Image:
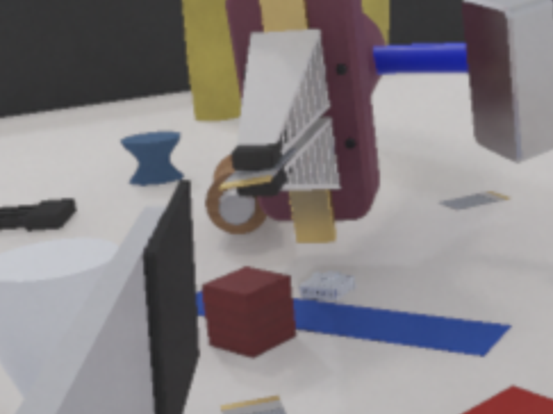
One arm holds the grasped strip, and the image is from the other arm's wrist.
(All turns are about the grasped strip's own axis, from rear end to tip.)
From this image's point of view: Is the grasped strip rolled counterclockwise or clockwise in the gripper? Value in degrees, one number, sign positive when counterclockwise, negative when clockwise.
+9
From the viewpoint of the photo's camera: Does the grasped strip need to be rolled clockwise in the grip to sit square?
Yes
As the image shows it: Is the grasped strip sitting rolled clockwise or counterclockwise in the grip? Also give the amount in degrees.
Counterclockwise, 9°
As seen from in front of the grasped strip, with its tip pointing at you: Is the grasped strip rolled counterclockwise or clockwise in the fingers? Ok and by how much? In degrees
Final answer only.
Counterclockwise, 9°
